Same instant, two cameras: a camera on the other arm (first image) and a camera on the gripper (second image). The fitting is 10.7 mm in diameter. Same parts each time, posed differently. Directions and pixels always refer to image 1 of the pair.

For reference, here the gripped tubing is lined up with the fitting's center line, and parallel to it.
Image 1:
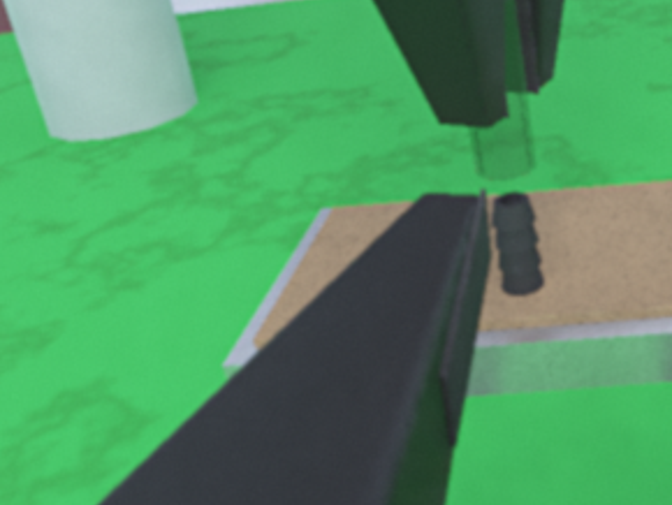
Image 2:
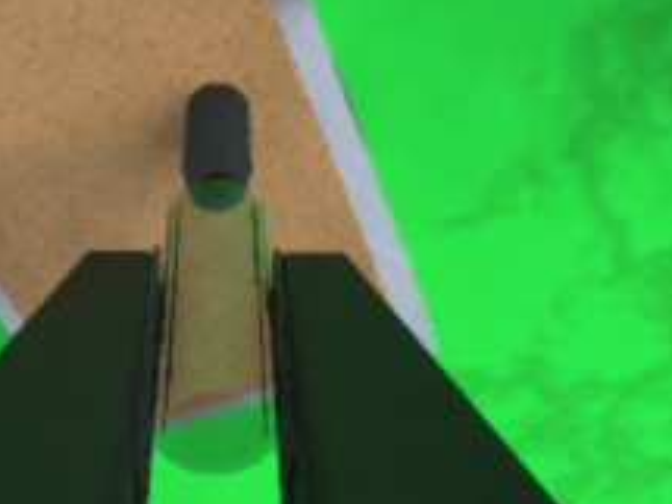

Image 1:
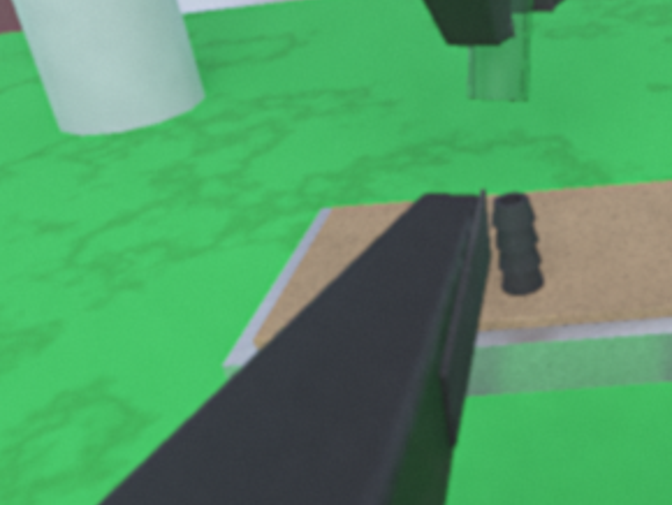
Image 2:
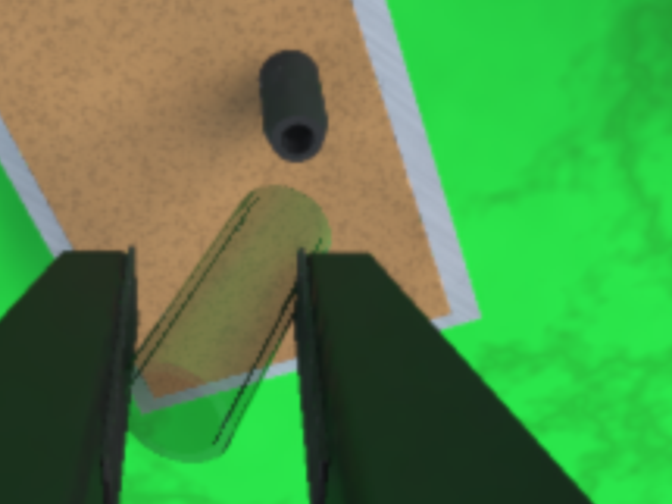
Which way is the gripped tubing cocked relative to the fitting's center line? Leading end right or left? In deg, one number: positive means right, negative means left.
-10.3
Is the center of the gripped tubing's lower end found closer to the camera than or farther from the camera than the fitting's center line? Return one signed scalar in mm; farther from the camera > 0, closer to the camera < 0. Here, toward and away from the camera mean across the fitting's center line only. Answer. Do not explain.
3.7
